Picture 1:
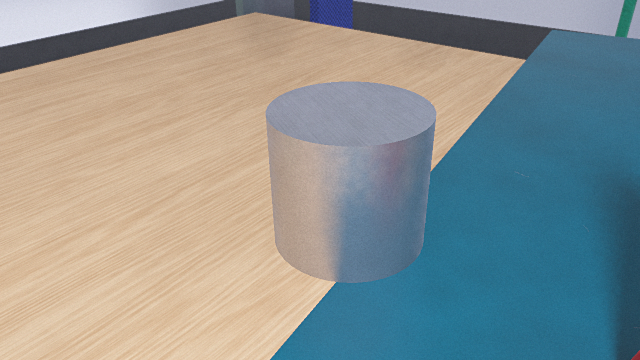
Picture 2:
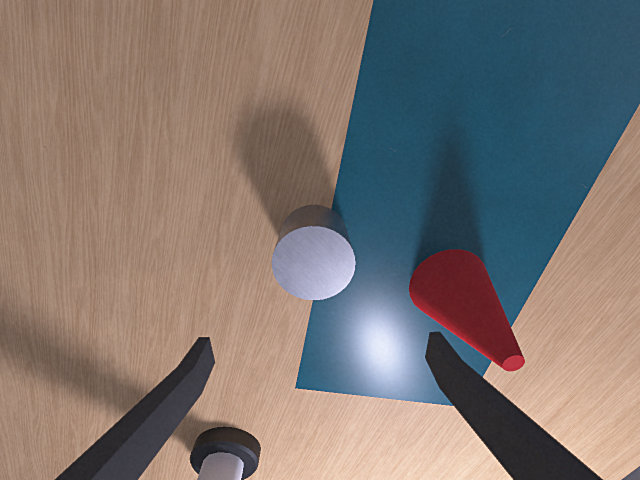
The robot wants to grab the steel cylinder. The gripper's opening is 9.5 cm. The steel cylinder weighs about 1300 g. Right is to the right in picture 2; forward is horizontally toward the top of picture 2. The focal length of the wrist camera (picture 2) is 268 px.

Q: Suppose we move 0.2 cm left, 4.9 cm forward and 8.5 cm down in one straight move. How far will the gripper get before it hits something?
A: All the way

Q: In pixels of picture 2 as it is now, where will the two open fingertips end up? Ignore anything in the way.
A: (243, 195) and (386, 192)

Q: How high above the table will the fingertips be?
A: 5.5 cm
